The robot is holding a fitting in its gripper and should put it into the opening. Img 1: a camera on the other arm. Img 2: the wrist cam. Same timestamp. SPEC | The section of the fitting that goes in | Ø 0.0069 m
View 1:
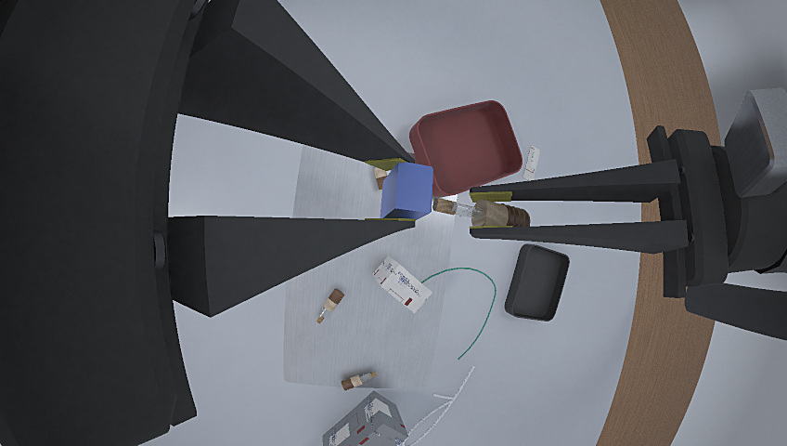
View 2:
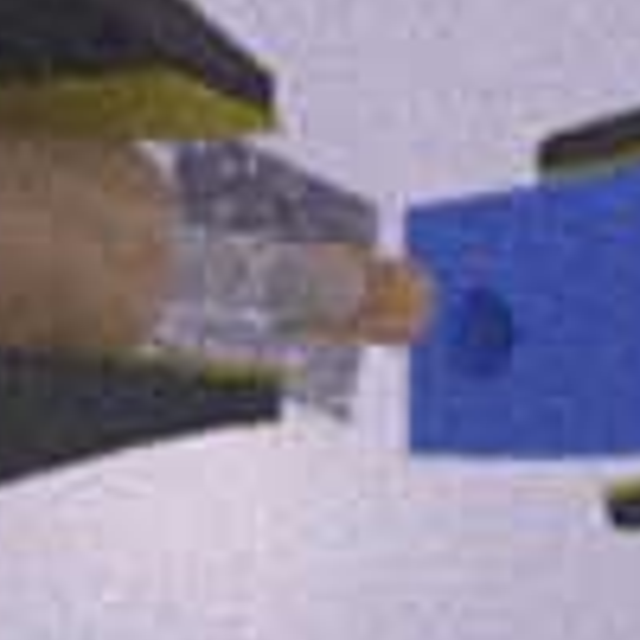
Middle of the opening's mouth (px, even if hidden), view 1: [418, 198]
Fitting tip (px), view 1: [435, 204]
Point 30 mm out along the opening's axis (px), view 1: [471, 206]
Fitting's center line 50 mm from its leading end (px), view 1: [514, 222]
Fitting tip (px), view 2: [404, 303]
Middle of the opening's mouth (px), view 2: [481, 336]
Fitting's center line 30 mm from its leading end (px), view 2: [56, 252]
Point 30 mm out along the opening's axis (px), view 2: [156, 318]
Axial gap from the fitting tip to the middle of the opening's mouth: 8.7 mm
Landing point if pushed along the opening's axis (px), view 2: [491, 309]
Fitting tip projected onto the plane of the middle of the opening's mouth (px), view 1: [418, 201]
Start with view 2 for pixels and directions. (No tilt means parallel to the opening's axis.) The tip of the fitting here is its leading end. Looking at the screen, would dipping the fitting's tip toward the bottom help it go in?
No
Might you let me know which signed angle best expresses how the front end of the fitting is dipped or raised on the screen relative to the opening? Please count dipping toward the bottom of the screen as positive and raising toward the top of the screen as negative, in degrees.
+4°
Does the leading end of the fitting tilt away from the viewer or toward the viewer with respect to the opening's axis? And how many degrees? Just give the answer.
Toward, 1 degree
